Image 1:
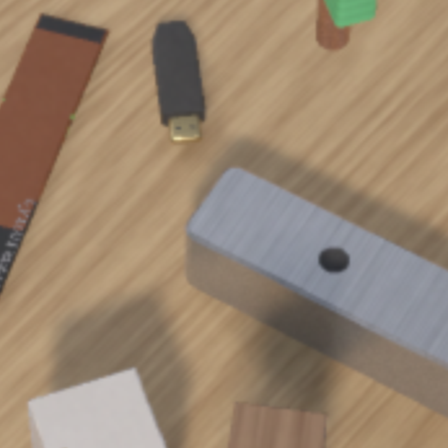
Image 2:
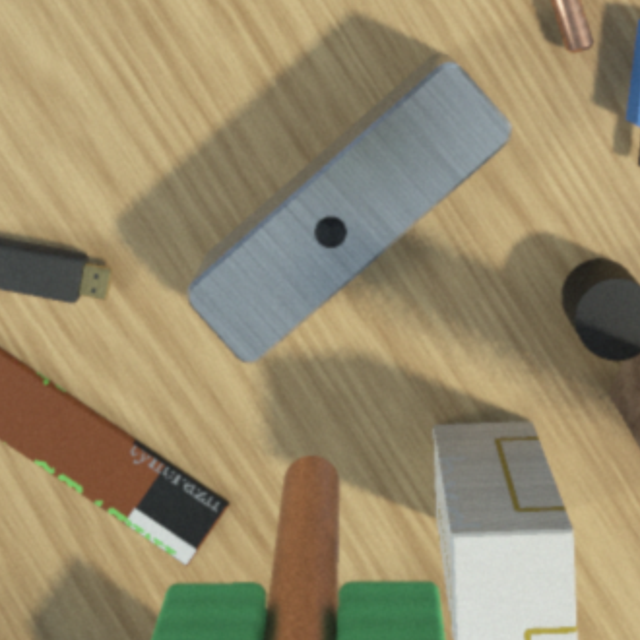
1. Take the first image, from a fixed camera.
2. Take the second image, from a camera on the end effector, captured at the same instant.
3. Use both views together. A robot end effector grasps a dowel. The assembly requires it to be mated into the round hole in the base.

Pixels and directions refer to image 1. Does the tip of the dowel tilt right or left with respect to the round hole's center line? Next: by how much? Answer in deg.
0 deg
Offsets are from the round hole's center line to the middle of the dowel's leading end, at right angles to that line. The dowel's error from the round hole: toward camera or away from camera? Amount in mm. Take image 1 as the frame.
Toward camera, 2 mm.
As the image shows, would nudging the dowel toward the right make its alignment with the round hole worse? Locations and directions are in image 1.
No
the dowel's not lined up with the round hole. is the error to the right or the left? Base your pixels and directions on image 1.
to the left
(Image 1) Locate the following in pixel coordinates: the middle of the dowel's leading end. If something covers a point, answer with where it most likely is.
[332, 39]
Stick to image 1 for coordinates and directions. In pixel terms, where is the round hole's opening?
[334, 260]
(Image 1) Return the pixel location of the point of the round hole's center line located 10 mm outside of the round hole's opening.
[335, 236]
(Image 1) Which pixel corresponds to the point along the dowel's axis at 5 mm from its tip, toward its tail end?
[333, 25]
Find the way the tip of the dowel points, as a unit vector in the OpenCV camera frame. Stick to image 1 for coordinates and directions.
[0.00, 0.62, 0.78]
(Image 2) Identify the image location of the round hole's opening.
[330, 232]
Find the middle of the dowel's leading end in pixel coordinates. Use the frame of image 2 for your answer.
[311, 478]
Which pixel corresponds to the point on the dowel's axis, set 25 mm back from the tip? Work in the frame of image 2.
[301, 631]
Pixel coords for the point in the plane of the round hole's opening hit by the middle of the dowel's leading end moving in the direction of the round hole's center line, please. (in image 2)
[333, 249]
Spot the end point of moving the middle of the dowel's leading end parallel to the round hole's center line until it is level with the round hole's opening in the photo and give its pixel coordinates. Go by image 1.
[318, 266]
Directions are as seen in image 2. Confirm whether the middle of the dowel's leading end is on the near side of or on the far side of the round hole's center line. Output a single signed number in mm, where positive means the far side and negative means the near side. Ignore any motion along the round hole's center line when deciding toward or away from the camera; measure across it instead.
4
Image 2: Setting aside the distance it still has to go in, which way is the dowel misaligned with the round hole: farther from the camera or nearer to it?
Farther
